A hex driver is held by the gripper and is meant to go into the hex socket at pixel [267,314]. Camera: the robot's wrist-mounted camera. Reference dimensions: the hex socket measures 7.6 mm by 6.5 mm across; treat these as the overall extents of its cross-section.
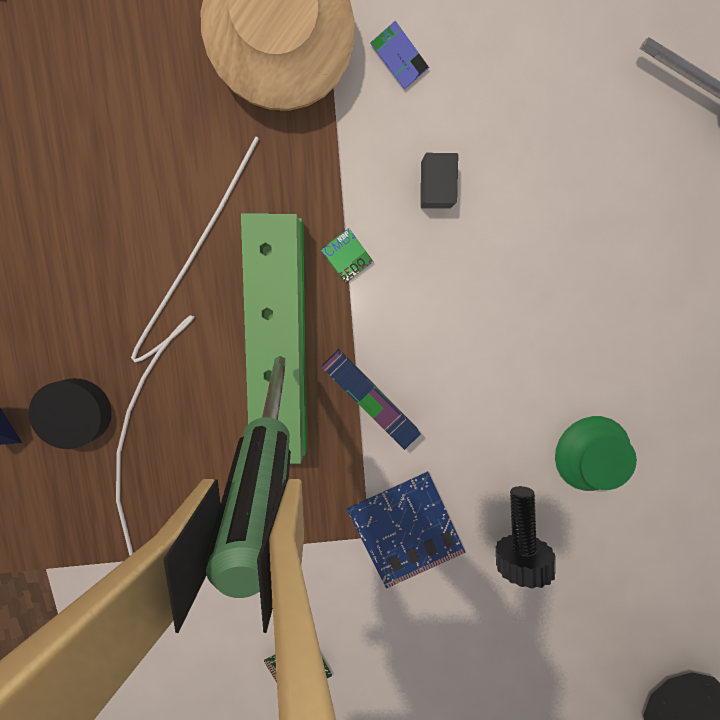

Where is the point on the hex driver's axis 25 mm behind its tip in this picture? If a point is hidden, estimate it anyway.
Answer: (276, 382)
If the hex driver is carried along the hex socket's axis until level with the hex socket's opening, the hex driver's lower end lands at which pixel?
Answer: (285, 356)
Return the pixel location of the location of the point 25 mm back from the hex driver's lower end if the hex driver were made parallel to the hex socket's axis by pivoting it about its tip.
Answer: (271, 367)
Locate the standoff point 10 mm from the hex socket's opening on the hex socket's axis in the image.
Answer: (263, 314)
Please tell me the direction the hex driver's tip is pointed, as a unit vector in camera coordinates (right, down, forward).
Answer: [-0.12, -0.42, 0.90]
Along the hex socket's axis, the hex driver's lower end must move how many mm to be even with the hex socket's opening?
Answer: Unclear from nearly end-on: about 11 to 36 mm. A side view would settle it.
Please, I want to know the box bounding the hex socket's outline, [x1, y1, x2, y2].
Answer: [261, 308, 272, 319]
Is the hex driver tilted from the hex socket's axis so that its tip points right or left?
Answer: Left
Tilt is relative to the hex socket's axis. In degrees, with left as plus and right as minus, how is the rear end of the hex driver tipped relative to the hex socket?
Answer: -4°
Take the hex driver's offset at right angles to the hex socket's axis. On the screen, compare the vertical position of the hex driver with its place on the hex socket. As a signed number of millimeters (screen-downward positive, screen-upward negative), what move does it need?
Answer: -25.7 mm
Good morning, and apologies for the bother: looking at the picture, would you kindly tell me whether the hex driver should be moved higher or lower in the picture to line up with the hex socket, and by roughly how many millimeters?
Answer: Higher, by 25.7 mm
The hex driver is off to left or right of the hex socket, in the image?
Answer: Right
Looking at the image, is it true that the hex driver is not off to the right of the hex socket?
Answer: No
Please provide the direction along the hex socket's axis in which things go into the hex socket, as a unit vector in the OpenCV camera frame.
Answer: [-0.04, -0.13, 0.99]
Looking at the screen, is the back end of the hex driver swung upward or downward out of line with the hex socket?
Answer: downward
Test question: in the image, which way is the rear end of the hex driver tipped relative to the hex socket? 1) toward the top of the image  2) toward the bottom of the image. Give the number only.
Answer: 2
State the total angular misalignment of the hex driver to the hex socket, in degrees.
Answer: 18
